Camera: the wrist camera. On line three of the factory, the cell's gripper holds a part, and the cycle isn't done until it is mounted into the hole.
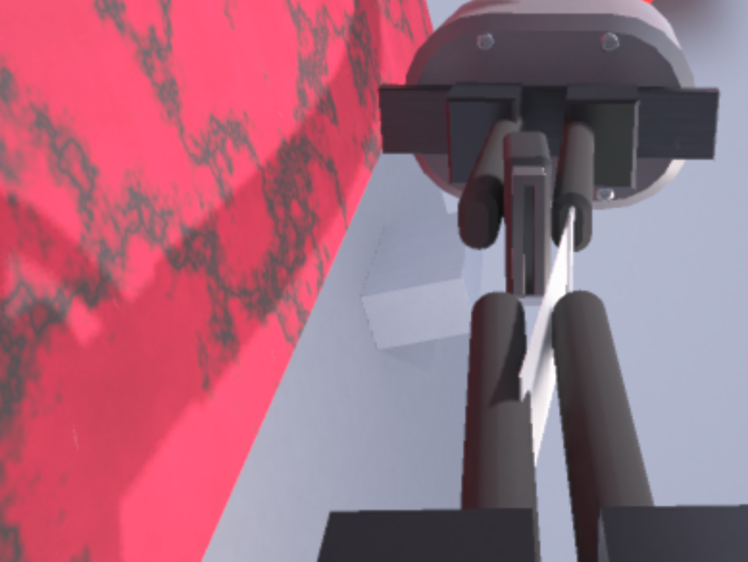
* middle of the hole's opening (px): (528, 242)
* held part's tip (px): (571, 261)
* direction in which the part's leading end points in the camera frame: [0.18, -0.36, 0.91]
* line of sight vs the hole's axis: 23.9°
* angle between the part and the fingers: 11.0°
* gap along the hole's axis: 4.1 mm
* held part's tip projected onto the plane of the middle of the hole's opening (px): (569, 251)
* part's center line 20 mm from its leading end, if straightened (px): (581, 313)
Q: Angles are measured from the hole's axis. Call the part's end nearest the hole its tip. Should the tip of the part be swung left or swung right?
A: It should be swung left.
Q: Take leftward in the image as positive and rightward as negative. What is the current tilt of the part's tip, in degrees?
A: -10.9°
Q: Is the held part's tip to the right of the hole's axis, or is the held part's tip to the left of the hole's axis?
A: right
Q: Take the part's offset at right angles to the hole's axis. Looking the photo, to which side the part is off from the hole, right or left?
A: Right
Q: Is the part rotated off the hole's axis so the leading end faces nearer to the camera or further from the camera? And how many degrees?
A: 1.7° further
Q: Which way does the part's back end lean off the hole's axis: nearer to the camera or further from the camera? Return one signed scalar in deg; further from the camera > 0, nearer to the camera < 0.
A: -1.7
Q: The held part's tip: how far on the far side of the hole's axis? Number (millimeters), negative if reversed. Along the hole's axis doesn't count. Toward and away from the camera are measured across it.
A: 3.1
